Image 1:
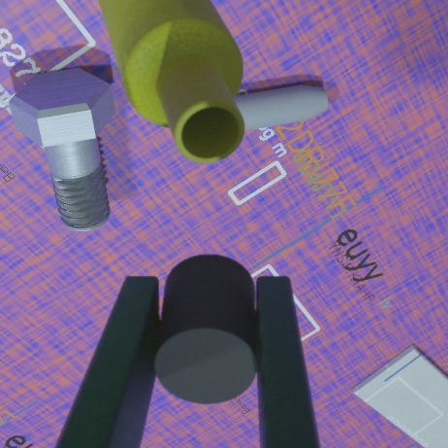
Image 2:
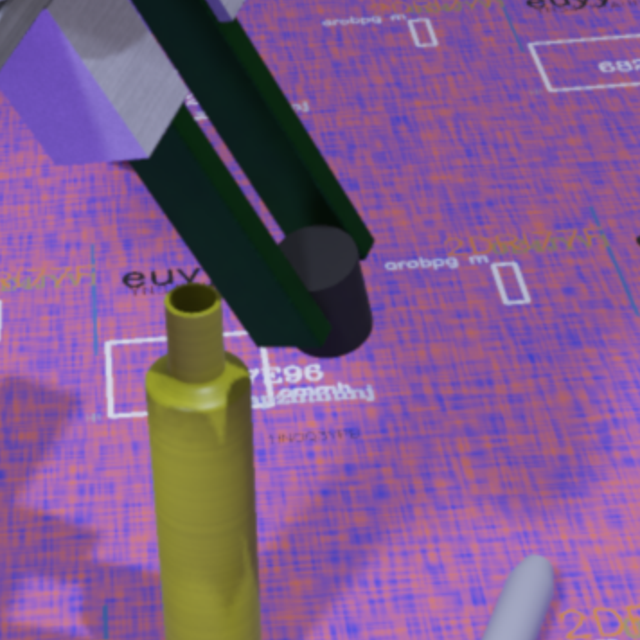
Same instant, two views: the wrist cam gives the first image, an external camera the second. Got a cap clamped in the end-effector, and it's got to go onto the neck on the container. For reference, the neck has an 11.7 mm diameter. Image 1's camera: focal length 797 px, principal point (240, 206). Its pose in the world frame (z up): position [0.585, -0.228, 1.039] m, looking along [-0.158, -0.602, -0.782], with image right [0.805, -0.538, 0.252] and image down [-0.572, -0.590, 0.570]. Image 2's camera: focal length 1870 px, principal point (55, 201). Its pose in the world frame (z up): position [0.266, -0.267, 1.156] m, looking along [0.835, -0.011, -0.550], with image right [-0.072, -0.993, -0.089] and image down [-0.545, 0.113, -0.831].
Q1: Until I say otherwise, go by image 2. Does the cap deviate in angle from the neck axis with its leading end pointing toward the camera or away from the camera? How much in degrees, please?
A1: 12 degrees away

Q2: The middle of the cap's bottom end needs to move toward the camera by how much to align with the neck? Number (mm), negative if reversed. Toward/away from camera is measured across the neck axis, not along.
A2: -15

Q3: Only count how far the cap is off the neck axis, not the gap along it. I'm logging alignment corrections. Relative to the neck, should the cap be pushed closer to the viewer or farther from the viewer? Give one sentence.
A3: It should be pushed farther from the viewer.

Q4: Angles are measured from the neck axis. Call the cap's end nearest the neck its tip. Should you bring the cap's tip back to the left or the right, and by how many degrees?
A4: The left, 10°
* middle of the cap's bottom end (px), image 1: (209, 289)
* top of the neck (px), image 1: (210, 133)
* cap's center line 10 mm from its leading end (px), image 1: (208, 326)
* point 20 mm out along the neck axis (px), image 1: (241, 203)
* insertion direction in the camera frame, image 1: [-0.25, -0.57, 0.78]
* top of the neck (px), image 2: (192, 298)
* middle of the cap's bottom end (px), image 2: (331, 326)
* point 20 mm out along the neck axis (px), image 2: (187, 216)
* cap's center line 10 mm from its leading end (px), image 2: (322, 292)
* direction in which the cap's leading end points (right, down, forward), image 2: [0.27, 0.69, 0.68]
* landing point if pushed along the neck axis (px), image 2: (331, 339)
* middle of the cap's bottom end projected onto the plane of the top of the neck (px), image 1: (206, 278)

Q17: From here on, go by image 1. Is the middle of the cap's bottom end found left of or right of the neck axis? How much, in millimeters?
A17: 10 mm left

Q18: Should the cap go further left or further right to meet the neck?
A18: right

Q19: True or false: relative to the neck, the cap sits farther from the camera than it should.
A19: True

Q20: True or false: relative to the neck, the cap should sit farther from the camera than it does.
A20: False
